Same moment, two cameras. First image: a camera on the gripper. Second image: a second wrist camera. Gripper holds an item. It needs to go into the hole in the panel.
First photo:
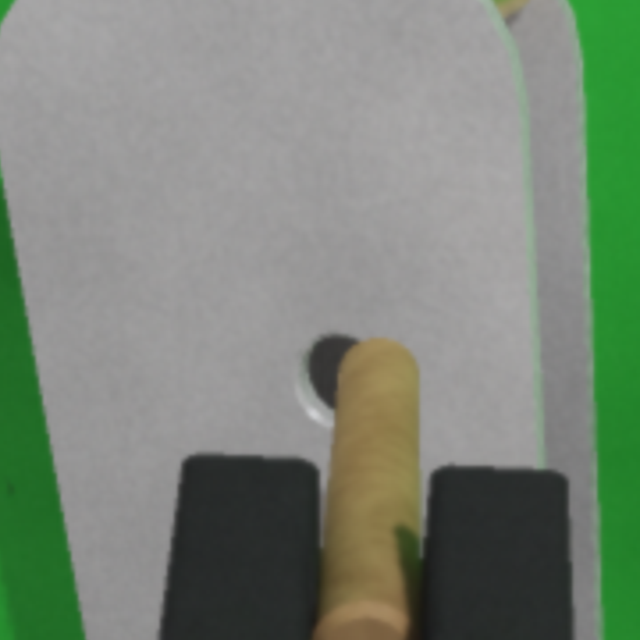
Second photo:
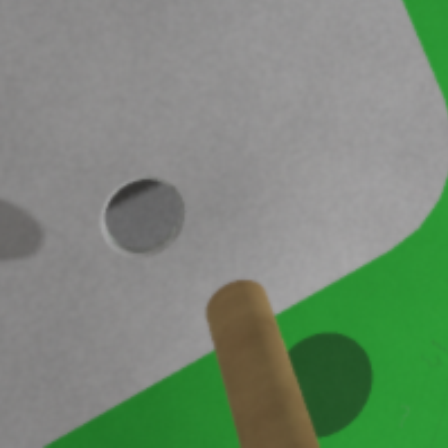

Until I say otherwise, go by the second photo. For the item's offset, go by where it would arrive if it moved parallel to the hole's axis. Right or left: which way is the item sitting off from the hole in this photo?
right
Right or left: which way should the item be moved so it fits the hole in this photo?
left
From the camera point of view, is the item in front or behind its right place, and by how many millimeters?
Behind, 7 mm
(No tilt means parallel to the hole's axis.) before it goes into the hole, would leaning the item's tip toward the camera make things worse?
yes
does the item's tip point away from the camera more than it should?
no
